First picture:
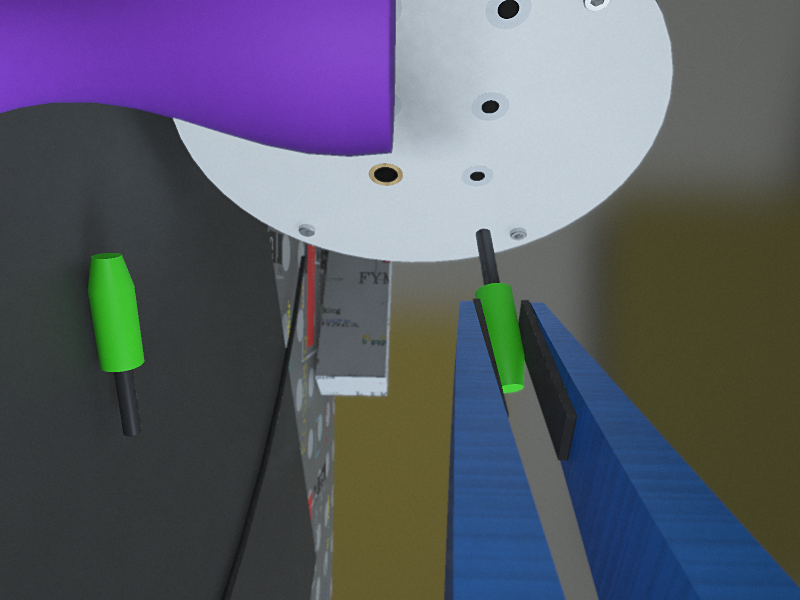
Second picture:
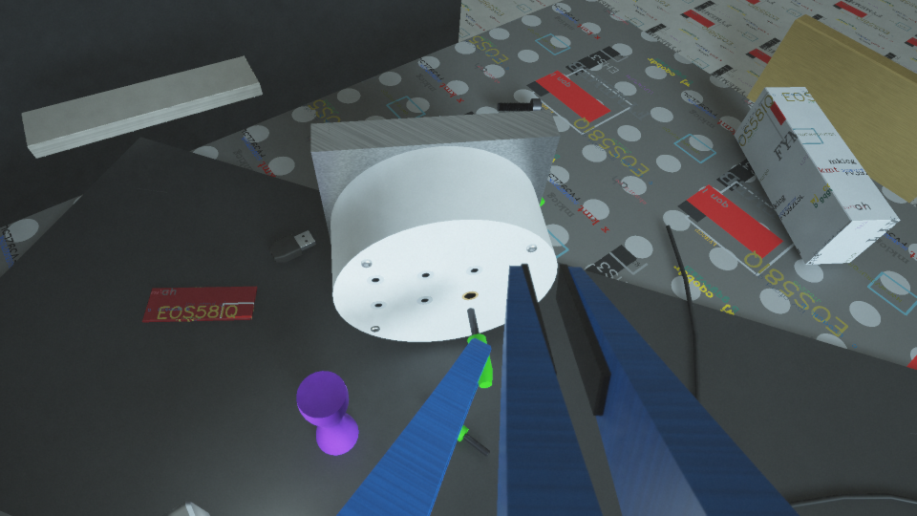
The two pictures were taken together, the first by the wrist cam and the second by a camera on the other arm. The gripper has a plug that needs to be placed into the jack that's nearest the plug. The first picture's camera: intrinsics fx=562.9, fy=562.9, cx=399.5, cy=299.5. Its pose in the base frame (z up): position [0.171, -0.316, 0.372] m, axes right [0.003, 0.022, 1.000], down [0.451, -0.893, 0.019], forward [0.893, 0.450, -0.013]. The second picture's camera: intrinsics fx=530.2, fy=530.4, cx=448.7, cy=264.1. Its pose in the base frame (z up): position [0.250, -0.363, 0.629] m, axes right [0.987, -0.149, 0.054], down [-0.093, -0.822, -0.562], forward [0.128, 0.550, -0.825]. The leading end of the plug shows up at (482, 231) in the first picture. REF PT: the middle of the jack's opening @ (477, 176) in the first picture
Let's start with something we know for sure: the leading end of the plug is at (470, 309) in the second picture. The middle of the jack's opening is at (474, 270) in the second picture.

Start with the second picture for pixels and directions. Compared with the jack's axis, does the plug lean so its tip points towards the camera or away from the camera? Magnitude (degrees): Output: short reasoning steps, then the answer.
Tip at (470, 309)
30 mm back along its center line: (480, 360)
If it were straight, that would be at (481, 363)
The difference has a component of 2.5 px towards the camera
At about 0.81 px/mm, that's 2.5 / 0.81 = 3.1 mm
Its rear end leans asin(3.1 / 30) = 6° that way, so its tip points away from the camera
Answer: 6° away

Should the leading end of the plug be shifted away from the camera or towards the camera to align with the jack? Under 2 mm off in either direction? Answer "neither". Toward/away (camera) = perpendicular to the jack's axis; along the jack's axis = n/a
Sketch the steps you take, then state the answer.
The second picture: tip at (470, 309), jack at (474, 270)
The first picture: tip at (482, 231), jack at (477, 176)
Let g be the gap along the axis, d the offset away from the second picture's camera, and s the offset to the right in the second picture
s ≈ -6.1 mm
In the second picture it looks 19.0 mm out along the axis: 0.85 g + 0.53 d + 0.01 s = 19.0
In the first picture it looks 0.6 mm across the axis (right is positive): -1.0 d + 0.04 s = 0.6
Solving: g = 23.0 mm, d = -0.8 mm
Answer: neither

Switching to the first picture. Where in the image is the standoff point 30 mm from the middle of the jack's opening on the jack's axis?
(481, 266)

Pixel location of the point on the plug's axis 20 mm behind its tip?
(494, 299)

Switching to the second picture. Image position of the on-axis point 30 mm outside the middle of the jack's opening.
(484, 319)

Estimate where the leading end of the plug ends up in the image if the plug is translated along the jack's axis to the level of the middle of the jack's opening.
(463, 271)

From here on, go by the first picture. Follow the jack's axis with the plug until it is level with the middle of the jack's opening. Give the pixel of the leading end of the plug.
(479, 161)

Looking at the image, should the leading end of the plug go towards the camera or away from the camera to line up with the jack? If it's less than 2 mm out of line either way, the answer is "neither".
away

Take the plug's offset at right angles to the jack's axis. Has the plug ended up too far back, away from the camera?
No
